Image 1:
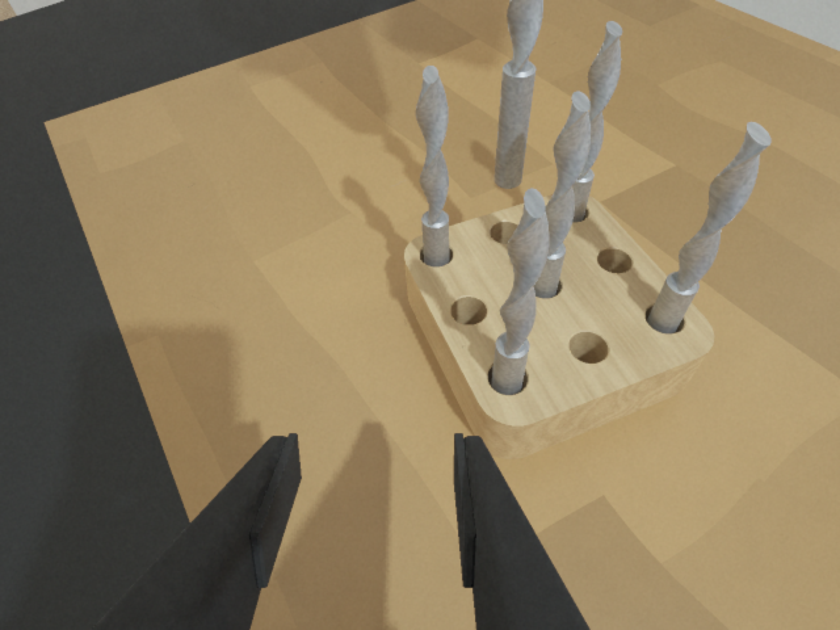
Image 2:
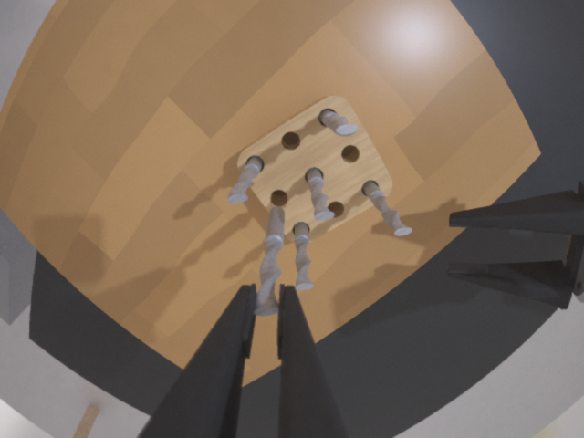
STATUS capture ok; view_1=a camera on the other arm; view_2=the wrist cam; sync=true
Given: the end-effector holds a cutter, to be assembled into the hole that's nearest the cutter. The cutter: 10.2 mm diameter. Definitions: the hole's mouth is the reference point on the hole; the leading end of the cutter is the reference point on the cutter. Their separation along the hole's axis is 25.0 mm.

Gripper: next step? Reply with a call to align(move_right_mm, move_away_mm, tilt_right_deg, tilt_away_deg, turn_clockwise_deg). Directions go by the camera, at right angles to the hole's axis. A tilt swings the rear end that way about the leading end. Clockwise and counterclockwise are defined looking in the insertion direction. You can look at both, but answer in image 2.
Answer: align(-0.1, -1.4, 0, 0, 0)
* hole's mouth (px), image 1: (506,231)
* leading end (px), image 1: (507,181)
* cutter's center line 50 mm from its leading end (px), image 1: (521,47)
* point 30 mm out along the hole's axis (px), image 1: (512,171)
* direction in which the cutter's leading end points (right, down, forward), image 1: [0.05, 0.61, 0.79]
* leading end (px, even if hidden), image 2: (277,212)
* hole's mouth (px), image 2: (278,198)
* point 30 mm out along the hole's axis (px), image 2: (277,213)
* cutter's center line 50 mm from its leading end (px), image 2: (273,249)
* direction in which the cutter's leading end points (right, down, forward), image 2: [0.00, -0.39, 0.92]
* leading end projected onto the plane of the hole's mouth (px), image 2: (278,200)
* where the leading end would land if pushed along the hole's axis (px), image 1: (502,231)
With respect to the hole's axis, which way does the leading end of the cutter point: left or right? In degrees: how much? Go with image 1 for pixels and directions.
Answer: 0 degrees
